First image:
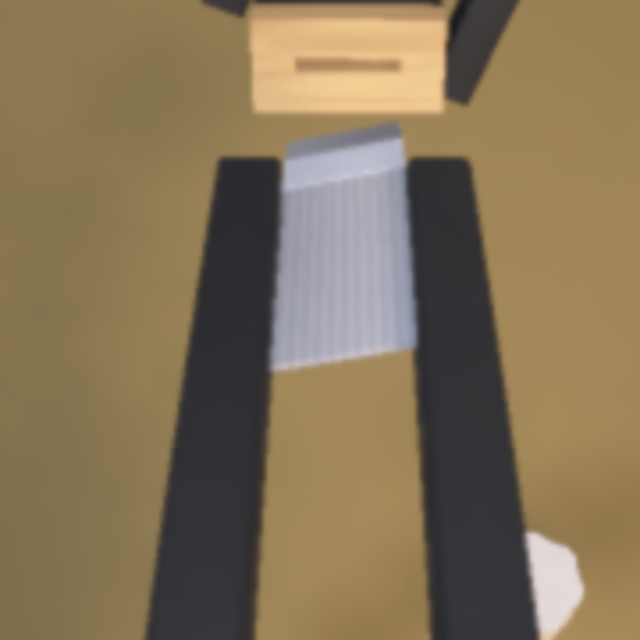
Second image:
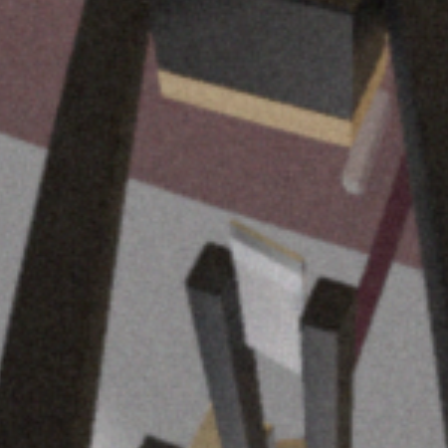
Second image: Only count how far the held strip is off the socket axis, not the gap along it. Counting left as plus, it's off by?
3 mm
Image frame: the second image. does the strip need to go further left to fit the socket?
no
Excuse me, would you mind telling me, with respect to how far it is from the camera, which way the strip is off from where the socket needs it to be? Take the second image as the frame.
Too near the camera
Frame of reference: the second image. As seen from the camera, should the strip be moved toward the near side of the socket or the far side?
far
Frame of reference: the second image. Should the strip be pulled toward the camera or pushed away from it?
pushed
